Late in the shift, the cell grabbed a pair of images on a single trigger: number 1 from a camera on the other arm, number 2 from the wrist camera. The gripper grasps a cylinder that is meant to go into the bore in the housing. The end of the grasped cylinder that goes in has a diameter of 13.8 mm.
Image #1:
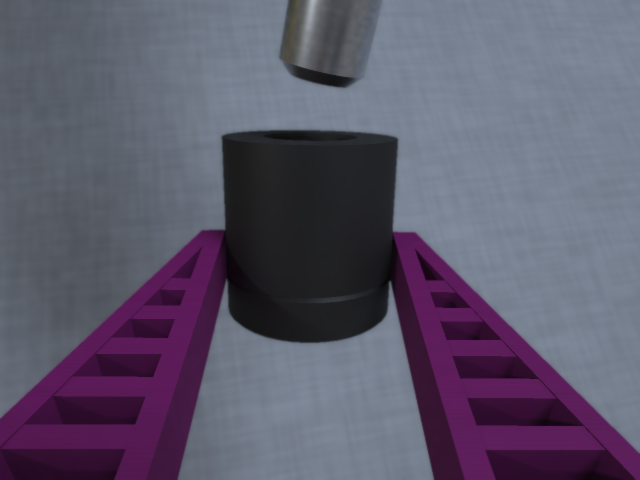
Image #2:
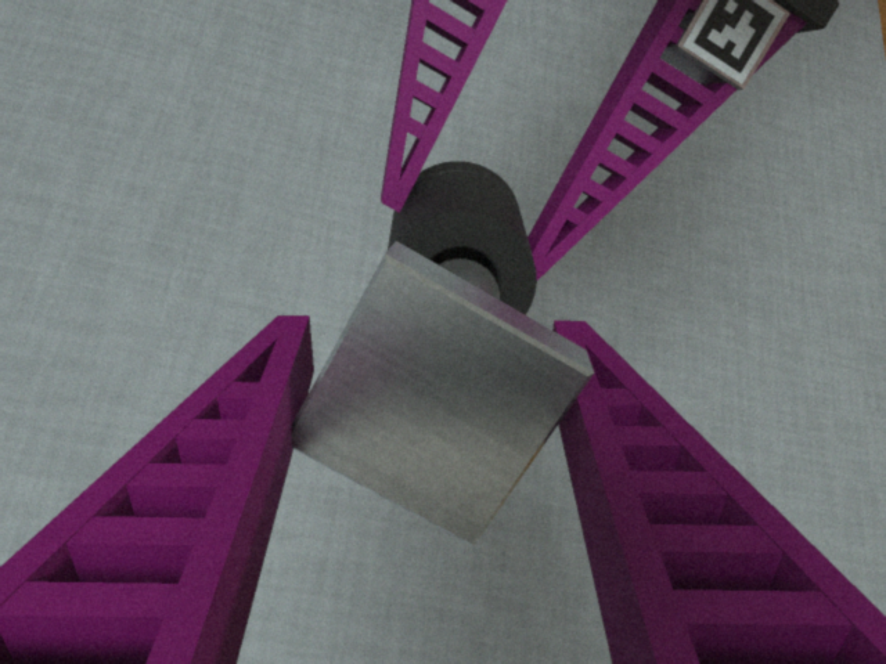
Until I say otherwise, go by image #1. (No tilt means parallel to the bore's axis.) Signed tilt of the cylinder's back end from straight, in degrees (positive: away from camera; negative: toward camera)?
-9°
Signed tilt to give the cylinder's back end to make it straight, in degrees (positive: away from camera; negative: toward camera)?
+9°
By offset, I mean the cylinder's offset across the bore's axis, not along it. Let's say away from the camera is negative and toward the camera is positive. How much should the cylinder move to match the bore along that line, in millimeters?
-2.1 mm
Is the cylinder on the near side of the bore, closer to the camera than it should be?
Yes
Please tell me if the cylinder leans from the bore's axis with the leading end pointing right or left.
Left
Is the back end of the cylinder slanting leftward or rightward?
It slants rightward.
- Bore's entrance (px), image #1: (310, 136)
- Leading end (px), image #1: (319, 79)
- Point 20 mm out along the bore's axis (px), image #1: (311, 5)
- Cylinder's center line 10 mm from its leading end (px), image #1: (333, 11)
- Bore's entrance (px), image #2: (460, 284)
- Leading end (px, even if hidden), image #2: (461, 295)
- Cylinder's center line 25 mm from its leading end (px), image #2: (450, 338)
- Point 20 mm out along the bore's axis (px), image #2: (463, 339)
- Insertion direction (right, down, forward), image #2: [0.00, -0.51, 0.86]
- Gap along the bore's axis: 9.1 mm
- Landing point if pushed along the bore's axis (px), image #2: (459, 272)
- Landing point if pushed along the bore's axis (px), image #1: (318, 137)
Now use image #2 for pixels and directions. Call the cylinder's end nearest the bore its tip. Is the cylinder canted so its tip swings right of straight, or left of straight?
Right
